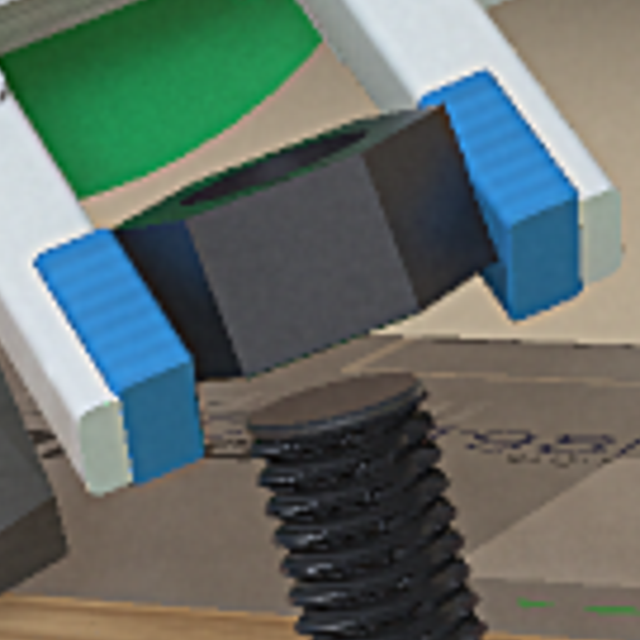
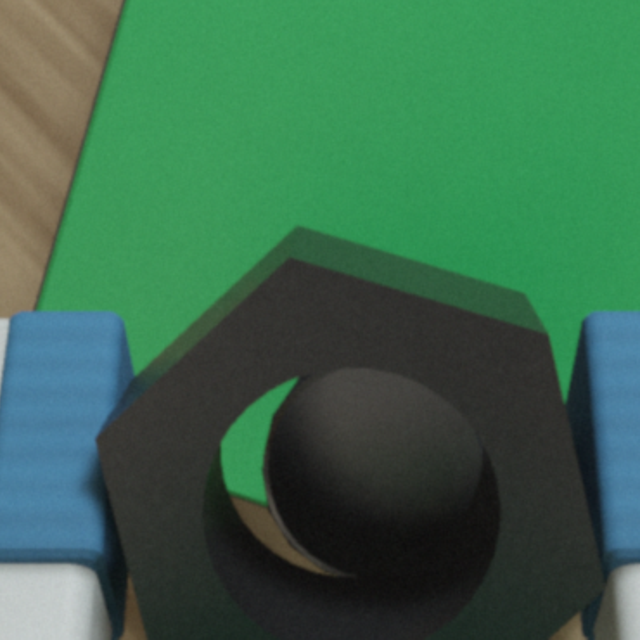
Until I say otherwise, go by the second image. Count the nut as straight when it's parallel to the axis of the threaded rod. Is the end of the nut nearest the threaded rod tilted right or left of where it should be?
left

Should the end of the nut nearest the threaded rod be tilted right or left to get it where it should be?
right

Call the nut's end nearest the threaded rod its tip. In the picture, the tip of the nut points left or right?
left

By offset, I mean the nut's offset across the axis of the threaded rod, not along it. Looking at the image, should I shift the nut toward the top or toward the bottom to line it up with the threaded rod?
Shift it toward the bottom of the image.

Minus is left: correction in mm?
1.1 mm

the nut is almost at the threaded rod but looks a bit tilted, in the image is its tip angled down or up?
its tip is angled up.
